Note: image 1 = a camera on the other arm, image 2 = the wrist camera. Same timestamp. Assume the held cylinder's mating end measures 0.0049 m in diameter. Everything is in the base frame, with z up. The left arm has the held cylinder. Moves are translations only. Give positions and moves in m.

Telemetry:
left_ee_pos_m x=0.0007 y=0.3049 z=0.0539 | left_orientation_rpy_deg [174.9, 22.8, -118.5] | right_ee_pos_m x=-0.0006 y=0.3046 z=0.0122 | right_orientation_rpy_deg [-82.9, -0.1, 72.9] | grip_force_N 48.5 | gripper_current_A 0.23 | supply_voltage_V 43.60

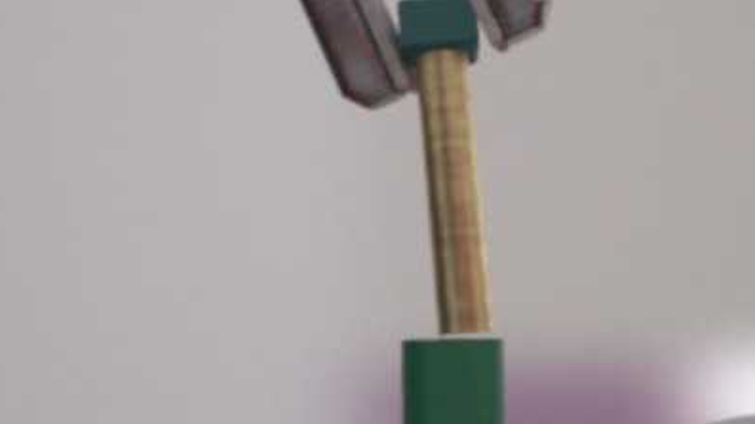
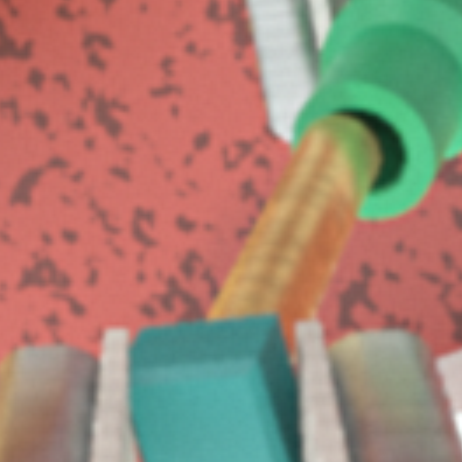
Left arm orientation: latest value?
[174.9, 22.8, -118.5]
